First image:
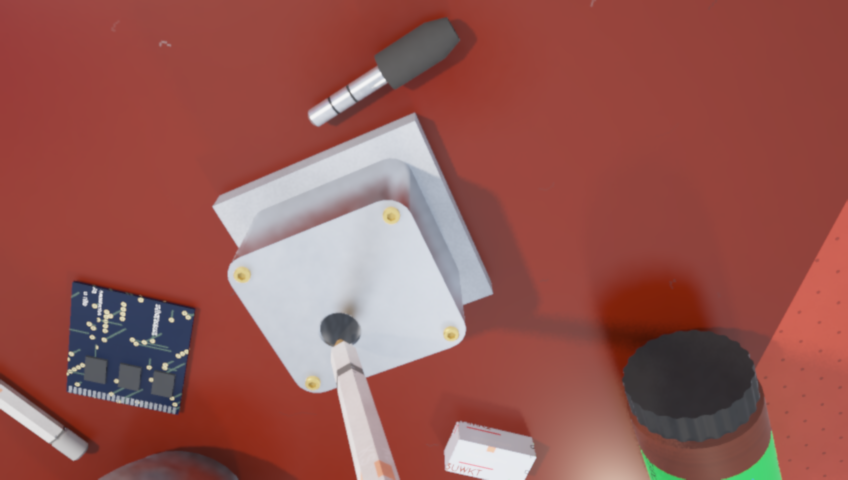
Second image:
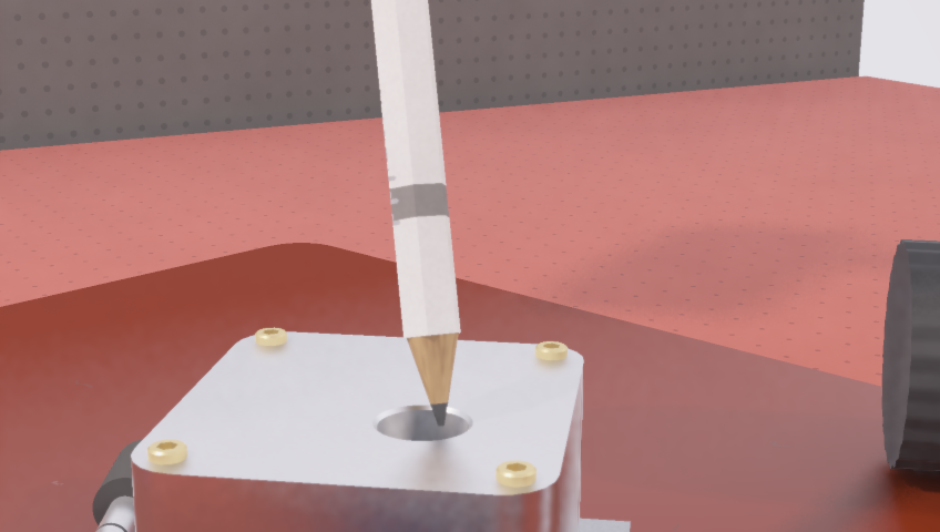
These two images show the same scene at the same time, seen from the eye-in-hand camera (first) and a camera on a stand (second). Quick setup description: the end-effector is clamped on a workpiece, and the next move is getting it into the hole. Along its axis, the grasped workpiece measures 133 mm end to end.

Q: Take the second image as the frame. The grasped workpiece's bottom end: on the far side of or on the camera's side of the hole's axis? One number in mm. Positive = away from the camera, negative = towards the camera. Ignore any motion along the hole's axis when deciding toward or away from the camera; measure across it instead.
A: -2.1
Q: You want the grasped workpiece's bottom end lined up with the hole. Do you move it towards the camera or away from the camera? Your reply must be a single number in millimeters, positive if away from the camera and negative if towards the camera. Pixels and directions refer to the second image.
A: 2.1
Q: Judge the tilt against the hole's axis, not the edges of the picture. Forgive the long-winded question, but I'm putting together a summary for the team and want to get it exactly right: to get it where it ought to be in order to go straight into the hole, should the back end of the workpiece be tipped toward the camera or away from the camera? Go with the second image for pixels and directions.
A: Toward
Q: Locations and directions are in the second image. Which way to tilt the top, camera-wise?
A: Toward the camera.
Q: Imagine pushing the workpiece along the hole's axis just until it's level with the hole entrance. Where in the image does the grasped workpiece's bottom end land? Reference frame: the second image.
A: (441, 427)
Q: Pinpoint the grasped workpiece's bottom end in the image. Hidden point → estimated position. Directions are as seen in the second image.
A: (441, 425)
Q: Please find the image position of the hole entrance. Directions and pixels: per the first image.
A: (339, 330)
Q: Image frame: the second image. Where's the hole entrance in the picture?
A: (422, 422)
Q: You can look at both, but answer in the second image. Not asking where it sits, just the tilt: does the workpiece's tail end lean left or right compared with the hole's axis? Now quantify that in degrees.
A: 6 degrees left
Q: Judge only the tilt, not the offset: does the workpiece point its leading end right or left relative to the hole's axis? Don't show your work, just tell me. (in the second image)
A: Right
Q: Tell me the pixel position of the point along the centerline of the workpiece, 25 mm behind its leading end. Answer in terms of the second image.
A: (424, 252)
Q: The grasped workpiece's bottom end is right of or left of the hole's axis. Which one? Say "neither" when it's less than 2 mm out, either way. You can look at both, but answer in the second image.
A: Right
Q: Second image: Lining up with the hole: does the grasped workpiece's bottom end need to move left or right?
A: Left
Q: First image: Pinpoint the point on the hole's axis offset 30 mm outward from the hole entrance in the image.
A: (329, 391)
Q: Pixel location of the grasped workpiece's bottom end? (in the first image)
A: (339, 339)
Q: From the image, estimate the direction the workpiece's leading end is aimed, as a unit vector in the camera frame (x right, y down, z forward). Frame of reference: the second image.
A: [0.10, 0.99, -0.06]
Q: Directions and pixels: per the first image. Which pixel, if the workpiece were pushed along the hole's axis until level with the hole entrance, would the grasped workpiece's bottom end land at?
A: (339, 339)
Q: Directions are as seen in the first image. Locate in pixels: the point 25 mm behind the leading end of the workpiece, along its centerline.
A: (347, 369)
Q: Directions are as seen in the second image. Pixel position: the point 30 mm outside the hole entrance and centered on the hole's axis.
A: (422, 219)
